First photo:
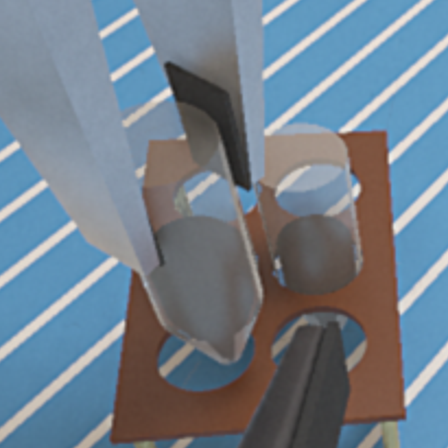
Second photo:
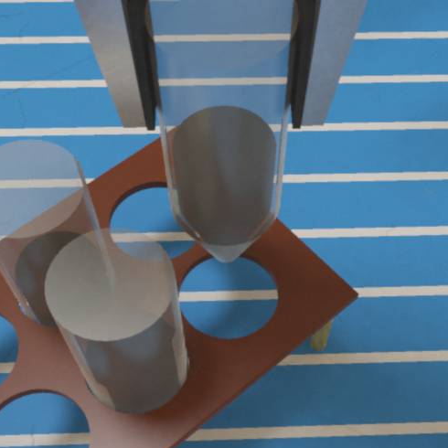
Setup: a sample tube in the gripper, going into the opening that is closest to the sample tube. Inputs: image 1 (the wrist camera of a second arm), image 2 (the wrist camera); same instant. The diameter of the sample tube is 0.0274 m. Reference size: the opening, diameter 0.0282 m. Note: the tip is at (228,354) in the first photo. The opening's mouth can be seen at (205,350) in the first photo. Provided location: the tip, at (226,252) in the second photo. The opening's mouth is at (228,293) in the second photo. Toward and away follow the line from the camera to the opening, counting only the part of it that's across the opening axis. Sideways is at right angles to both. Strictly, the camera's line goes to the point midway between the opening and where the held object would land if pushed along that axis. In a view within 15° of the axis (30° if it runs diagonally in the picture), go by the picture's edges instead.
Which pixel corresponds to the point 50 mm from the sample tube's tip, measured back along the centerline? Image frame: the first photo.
(187,234)
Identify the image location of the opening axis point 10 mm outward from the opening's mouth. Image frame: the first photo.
(197,330)
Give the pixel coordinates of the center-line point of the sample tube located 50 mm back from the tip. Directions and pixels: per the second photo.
(223,128)
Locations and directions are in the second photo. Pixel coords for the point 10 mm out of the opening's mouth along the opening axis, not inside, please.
(228,275)
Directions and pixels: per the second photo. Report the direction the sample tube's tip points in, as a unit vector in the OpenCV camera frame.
[-0.02, 0.43, 0.90]
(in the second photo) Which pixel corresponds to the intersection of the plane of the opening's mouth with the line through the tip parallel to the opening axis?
(226,262)
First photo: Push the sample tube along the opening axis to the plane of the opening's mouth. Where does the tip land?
(232,365)
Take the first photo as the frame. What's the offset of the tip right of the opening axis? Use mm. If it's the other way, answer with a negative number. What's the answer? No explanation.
5.6
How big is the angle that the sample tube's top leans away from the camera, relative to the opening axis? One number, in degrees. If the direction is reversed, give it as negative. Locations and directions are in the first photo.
0
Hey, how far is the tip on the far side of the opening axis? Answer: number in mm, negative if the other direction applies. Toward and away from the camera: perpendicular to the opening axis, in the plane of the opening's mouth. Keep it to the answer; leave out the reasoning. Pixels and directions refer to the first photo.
-8.2
